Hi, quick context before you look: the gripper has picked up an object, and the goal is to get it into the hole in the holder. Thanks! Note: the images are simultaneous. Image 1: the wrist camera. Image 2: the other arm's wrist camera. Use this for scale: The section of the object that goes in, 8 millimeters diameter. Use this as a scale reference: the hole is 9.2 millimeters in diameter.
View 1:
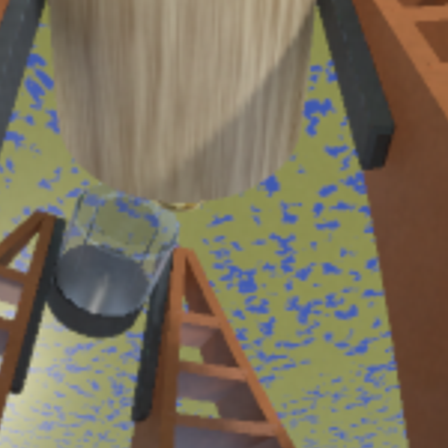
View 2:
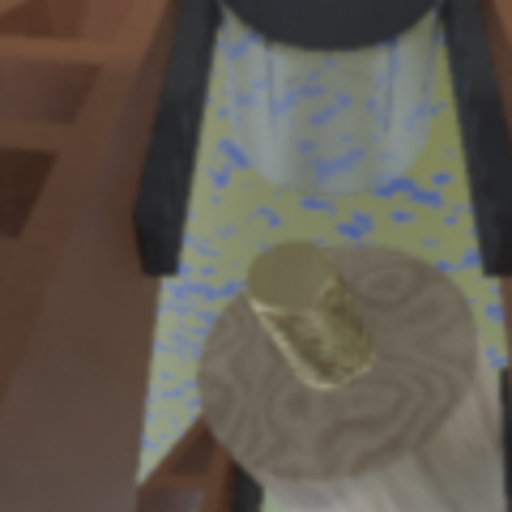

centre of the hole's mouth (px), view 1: [127, 218]
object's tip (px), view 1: [178, 189]
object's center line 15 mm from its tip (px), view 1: [180, 107]
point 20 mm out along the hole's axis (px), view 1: [166, 120]
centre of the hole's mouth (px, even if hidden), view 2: [330, 119]
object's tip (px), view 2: [287, 274]
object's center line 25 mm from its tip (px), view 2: [362, 403]
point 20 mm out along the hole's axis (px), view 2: [330, 247]
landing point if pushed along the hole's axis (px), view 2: [281, 183]
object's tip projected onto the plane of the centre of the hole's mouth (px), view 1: [148, 255]

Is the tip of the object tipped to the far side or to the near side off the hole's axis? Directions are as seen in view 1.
far side

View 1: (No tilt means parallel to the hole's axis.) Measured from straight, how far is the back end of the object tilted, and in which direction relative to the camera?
9°, toward the camera

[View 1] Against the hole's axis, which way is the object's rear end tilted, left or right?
left

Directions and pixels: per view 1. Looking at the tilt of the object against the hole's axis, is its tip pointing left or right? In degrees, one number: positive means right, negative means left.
14

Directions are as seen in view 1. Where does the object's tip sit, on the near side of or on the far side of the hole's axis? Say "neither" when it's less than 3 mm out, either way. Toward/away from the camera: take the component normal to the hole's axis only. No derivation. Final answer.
near side

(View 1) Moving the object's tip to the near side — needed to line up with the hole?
no

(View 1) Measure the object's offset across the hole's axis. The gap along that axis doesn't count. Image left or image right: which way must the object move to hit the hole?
Image left
